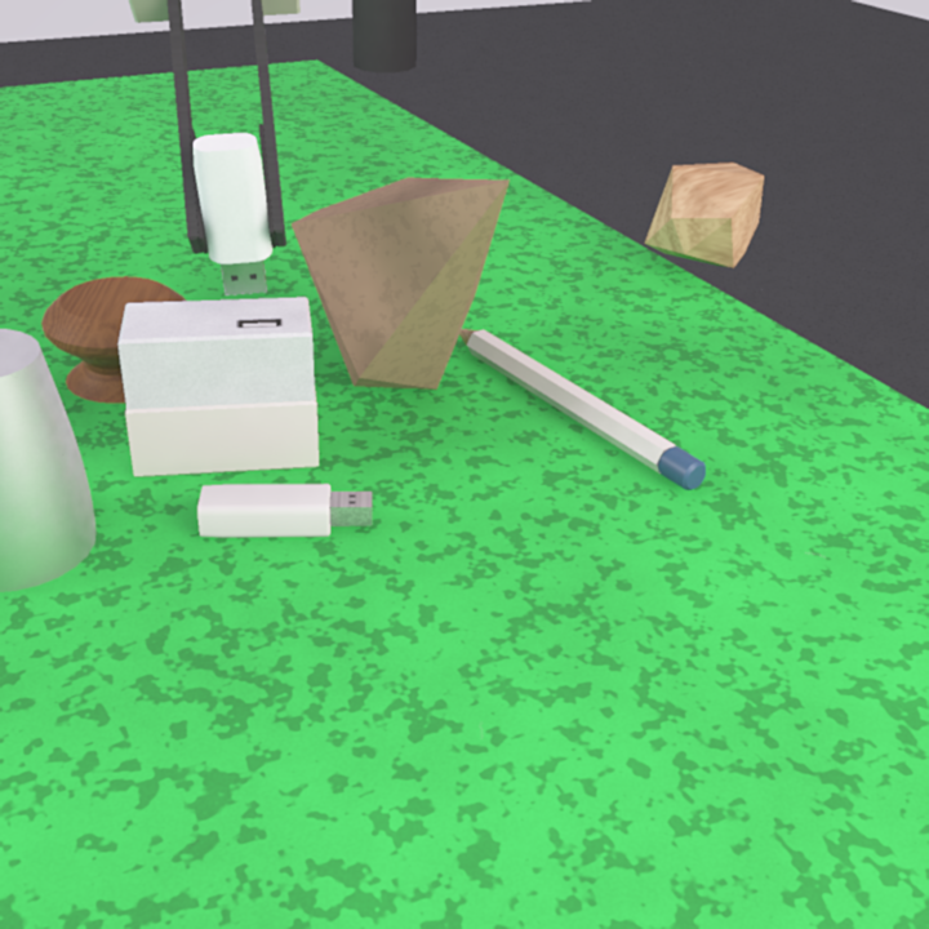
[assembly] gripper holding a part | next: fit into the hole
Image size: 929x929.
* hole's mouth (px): [259, 323]
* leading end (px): [246, 289]
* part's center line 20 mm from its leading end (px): [237, 229]
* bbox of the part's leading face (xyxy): [225, 283, 267, 295]
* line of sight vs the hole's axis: 65.1°
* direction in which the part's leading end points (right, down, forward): [0.00, 0.75, 0.67]

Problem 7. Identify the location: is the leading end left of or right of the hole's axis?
left

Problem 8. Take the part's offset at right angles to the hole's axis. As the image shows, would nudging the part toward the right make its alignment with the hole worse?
No

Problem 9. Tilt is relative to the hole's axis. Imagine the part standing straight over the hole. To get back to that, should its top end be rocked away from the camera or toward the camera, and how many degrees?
Away from the camera, 9.6 degrees.

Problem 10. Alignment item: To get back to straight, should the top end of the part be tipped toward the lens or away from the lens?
The top end should be tipped 9.6° away from the lens.

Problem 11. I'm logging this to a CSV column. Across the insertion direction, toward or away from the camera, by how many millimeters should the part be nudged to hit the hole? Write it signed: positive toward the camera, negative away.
3.3

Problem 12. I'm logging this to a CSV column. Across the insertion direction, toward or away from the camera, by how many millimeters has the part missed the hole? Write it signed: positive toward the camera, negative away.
-3.3
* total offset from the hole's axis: 4.6 mm
